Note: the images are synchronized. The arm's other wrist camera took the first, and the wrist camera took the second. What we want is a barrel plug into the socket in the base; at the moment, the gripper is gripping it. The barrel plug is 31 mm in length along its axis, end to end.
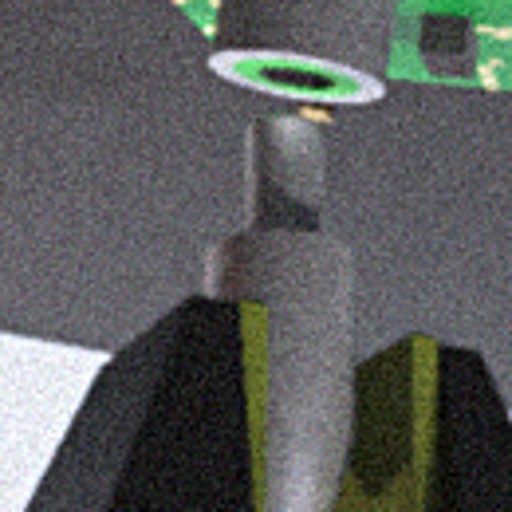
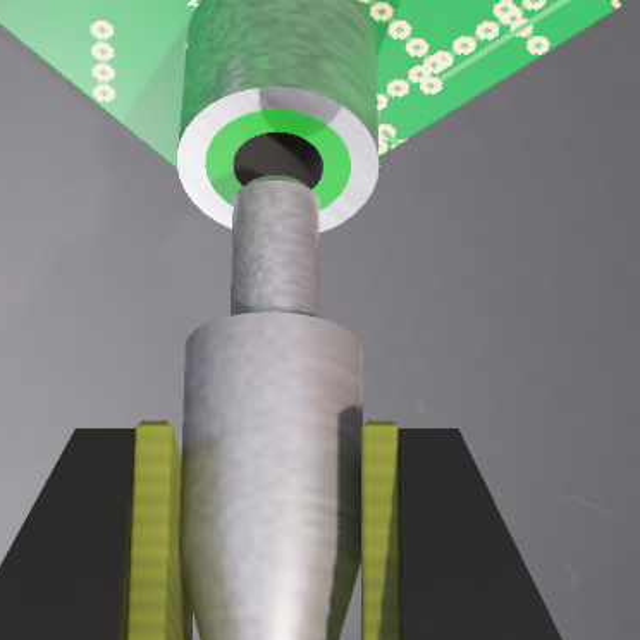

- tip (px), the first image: (283, 123)
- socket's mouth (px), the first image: (296, 77)
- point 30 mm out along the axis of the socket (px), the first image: (232, 478)
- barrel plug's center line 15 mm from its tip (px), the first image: (280, 311)
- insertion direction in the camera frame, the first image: [0.16, -0.99, 0.04]
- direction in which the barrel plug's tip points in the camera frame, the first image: [0.00, -0.95, 0.31]
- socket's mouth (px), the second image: (278, 166)
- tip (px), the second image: (276, 190)
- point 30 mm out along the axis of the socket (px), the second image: (265, 542)
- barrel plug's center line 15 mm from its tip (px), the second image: (273, 409)
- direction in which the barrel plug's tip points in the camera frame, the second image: [0.00, -0.95, 0.31]
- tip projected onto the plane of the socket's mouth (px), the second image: (277, 153)
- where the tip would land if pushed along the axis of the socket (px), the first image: (290, 79)

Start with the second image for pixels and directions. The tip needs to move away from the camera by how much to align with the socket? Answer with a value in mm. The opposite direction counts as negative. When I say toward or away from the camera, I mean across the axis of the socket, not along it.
1.1

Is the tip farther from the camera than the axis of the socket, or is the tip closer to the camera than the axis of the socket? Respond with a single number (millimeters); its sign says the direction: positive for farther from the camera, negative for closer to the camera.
-1.1

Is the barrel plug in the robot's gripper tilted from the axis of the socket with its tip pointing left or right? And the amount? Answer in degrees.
1° left

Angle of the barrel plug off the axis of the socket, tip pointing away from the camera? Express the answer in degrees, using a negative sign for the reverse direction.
-18

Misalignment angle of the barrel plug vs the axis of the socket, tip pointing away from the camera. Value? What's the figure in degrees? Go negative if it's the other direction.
-18

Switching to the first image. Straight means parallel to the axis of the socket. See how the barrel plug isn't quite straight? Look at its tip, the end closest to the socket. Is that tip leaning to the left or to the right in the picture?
Left
